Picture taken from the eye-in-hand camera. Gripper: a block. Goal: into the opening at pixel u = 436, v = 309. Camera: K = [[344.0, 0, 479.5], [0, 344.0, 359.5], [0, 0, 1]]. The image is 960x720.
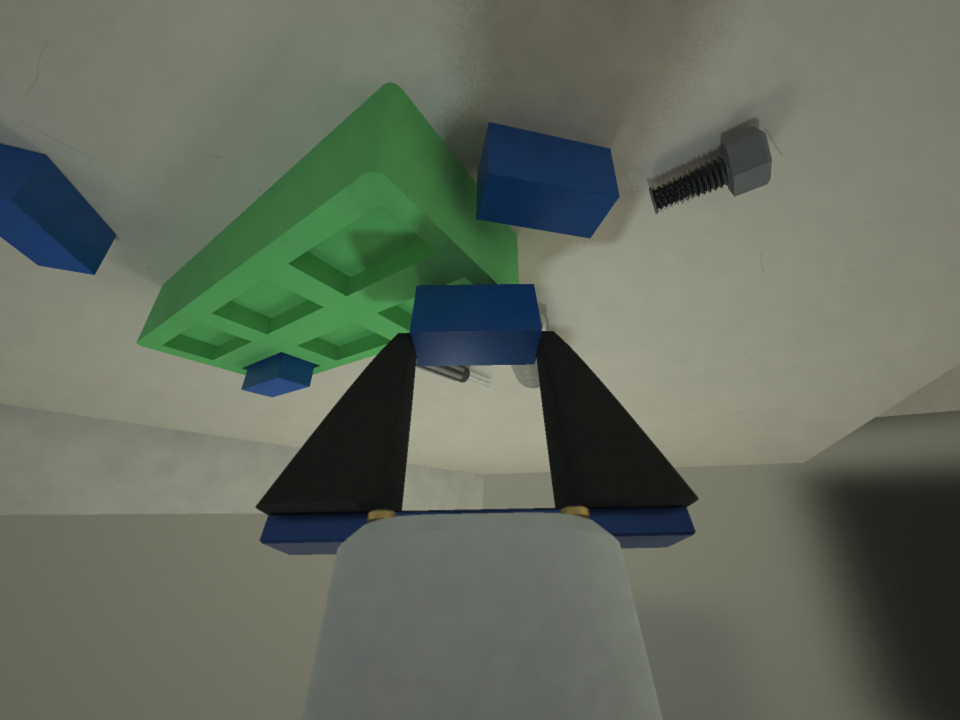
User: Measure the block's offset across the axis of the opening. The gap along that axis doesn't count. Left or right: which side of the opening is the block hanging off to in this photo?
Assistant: right
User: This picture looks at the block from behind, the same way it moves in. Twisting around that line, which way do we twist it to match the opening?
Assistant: Counterclockwise.
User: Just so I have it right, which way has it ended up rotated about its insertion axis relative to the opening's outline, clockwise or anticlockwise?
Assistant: Clockwise
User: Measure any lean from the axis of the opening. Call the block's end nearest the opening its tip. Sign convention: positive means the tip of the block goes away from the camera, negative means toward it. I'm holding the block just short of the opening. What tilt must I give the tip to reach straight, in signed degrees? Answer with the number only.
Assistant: -16
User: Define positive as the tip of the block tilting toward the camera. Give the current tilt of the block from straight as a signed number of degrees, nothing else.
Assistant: -16
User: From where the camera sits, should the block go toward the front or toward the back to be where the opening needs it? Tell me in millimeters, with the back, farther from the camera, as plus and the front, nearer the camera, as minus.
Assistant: +14.5 mm
